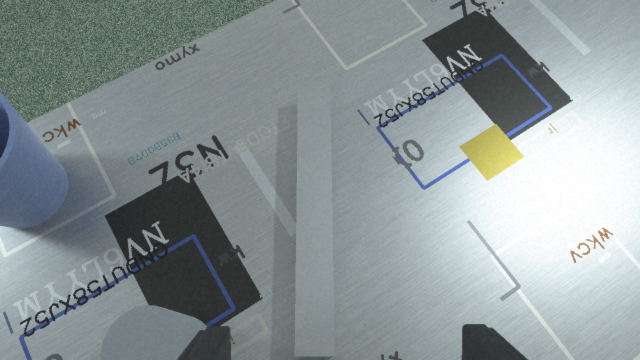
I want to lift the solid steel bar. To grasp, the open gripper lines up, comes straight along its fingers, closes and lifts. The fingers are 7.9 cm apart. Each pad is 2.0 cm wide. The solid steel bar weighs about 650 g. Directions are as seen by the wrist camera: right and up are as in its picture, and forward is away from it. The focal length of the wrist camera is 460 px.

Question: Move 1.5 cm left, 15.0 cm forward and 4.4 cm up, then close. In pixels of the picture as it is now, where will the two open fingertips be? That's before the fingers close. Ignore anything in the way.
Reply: (251, 205) and (369, 204)

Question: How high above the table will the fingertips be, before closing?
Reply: 1.1 cm

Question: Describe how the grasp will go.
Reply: It's held firmly, and lifts cleanly.

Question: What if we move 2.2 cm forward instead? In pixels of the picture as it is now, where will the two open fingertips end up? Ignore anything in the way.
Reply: (242, 336) and (443, 334)

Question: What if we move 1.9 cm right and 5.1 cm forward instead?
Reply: (295, 313) and (469, 312)
